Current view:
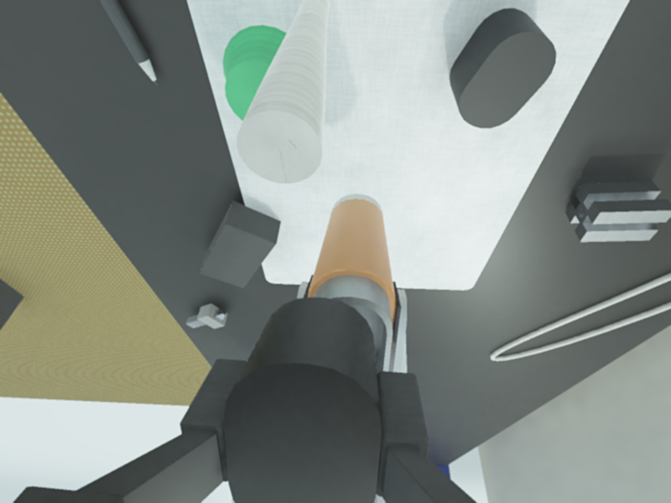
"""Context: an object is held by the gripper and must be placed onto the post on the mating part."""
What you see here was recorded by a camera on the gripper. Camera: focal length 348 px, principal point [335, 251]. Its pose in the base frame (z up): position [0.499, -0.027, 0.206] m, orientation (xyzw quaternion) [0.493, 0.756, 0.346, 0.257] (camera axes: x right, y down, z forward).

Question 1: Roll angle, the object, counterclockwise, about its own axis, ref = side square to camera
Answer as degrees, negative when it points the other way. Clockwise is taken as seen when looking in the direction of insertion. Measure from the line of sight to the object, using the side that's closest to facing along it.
8
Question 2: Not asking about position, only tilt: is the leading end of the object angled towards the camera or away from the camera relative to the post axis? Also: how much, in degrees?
7° away
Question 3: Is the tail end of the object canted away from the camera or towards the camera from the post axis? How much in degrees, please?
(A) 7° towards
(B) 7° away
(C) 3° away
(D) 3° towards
A
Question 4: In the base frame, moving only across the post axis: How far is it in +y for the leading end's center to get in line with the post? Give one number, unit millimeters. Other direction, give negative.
8.3
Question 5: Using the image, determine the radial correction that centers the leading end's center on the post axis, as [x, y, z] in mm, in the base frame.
[-2.8, 8.3, 0.6]
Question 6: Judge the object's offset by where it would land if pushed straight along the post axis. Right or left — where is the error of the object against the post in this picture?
Left
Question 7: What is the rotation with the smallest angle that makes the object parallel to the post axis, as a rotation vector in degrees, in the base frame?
[-2, 7, 1]
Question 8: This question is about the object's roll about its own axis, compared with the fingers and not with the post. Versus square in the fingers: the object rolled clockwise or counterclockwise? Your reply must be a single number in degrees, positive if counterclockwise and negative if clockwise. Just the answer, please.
0
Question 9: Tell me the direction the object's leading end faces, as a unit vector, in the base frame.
[0.51, 0.24, -0.83]
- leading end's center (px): [317, 369]
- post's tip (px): [348, 351]
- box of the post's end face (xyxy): [306, 297, 392, 399]
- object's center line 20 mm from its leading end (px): [308, 419]
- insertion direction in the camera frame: [0.08, -0.41, 0.91]
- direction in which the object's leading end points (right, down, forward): [0.06, -0.29, 0.96]
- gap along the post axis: 9.8 mm
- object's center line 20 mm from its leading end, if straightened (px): [307, 427]
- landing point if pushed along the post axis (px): [321, 348]
